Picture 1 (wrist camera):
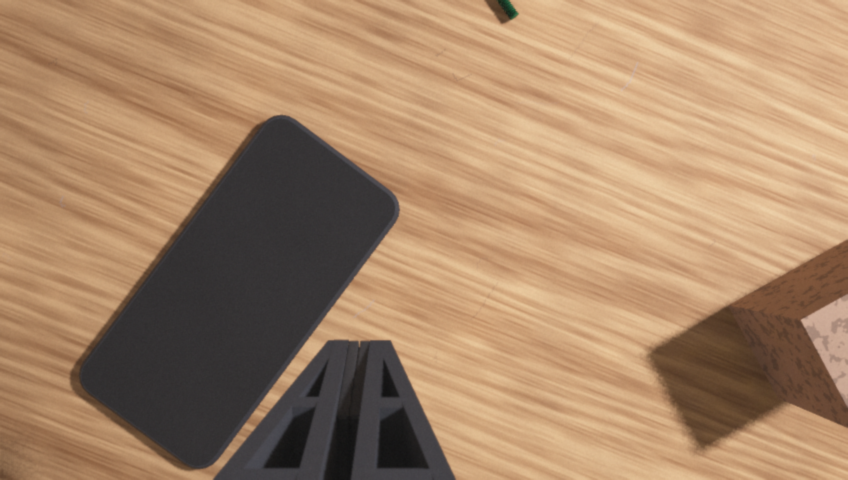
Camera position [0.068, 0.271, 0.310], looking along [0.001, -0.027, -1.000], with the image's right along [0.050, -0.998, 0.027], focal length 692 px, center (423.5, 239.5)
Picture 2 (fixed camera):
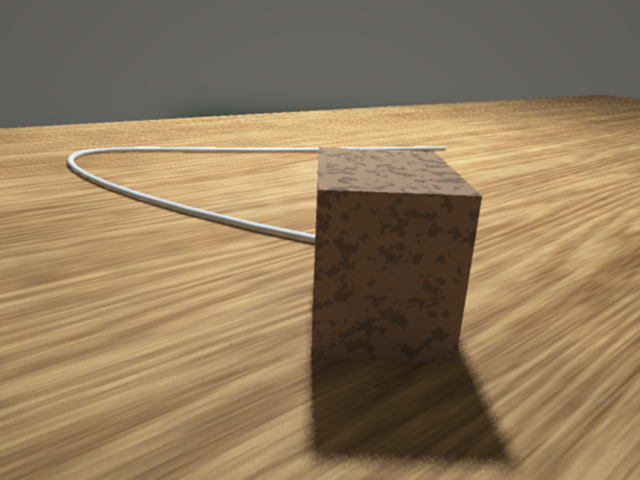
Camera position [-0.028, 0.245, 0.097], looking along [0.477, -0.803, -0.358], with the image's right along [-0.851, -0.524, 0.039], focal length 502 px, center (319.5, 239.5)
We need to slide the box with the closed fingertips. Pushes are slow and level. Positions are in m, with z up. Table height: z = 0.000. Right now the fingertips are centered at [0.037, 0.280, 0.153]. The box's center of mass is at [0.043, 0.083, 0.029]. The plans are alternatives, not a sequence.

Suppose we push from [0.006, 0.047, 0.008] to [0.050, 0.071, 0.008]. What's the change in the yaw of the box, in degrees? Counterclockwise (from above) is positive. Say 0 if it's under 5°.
25

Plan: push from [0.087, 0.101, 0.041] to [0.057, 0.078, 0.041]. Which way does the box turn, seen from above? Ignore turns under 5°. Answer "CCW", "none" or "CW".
CW

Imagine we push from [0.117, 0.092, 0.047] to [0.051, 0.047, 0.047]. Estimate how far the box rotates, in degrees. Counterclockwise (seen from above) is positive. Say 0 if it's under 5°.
-56

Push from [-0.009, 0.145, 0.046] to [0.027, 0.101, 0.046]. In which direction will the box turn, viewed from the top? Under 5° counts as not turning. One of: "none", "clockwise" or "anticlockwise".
none
